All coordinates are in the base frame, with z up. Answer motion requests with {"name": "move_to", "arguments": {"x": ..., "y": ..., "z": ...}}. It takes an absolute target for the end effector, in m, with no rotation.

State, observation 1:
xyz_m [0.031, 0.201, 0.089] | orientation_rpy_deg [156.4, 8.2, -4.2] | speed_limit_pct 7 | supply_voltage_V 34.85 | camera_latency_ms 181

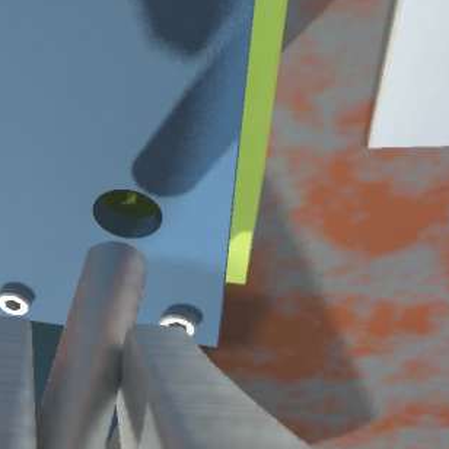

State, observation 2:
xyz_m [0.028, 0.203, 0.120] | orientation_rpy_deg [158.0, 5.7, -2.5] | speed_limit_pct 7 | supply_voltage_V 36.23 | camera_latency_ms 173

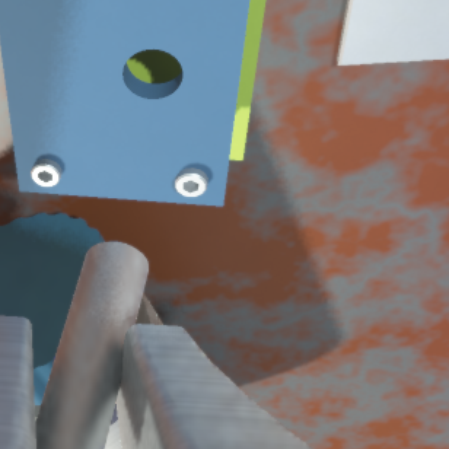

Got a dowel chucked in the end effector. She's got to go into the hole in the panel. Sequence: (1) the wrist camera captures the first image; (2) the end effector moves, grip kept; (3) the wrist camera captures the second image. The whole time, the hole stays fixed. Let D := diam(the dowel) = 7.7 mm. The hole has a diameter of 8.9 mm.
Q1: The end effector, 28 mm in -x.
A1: {"name": "move_to", "arguments": {"x": 0.000, "y": 0.203, "z": 0.120}}
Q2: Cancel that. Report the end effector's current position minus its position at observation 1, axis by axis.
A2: [-0.003, 0.002, 0.031]
